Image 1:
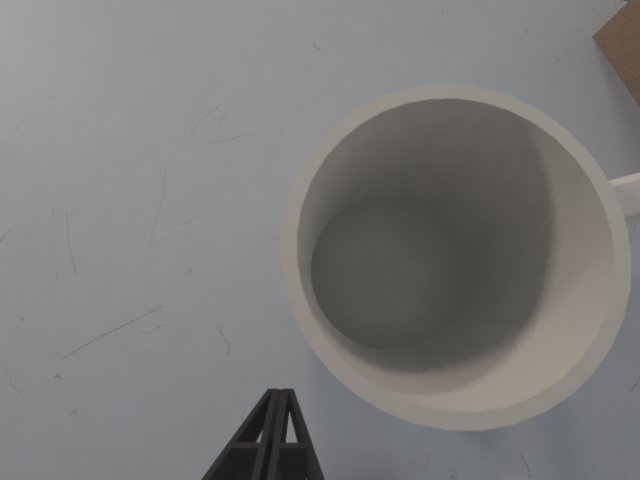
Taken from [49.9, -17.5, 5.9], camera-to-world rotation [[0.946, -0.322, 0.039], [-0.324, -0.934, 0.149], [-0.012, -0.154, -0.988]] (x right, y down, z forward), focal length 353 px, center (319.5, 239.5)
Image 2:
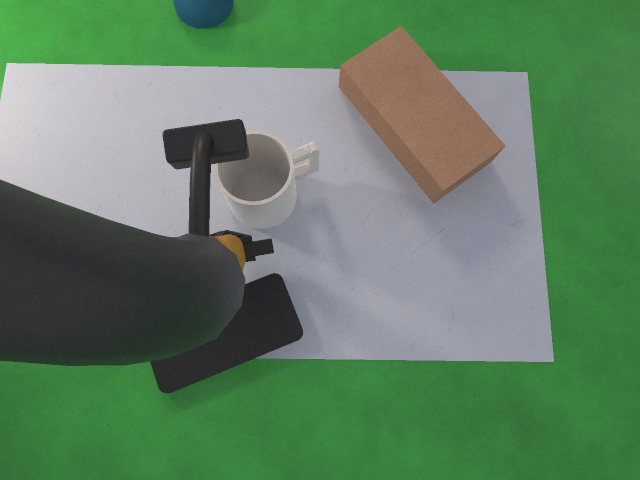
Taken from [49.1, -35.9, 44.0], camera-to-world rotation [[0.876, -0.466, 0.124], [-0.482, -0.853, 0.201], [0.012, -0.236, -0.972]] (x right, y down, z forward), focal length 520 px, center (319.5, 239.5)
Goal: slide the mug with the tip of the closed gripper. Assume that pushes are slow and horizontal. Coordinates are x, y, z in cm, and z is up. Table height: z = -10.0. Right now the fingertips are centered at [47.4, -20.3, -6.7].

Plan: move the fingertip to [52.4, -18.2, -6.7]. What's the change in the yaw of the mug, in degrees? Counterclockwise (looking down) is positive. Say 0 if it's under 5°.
0

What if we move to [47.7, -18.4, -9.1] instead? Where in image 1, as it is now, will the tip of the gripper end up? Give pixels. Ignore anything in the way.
[278, 332]
